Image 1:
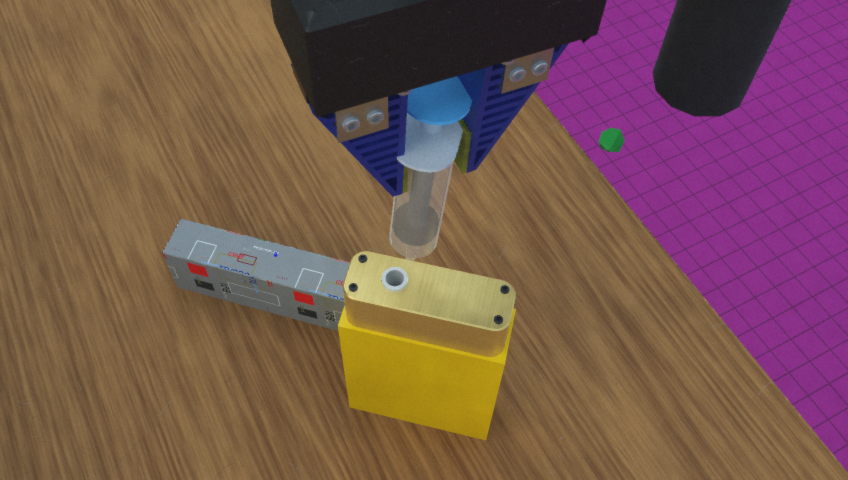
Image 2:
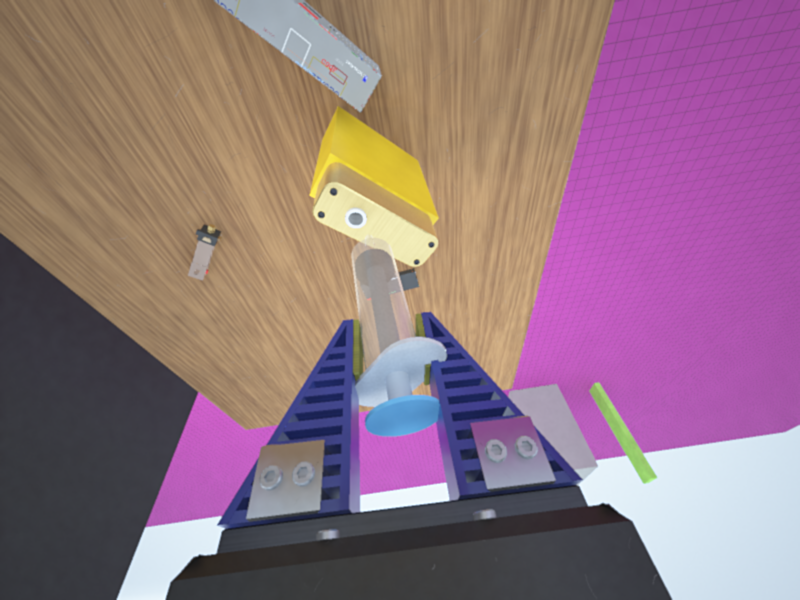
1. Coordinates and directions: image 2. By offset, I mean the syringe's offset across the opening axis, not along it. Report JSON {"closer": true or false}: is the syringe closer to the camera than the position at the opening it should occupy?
{"closer": false}
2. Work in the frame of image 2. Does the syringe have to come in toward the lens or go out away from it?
in
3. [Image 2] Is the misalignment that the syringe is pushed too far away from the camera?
Yes
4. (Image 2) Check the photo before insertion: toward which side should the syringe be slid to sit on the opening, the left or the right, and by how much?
The left, 6.9 mm
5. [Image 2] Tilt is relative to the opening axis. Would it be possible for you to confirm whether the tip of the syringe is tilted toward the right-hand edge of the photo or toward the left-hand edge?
It is tilted toward the left-hand edge.
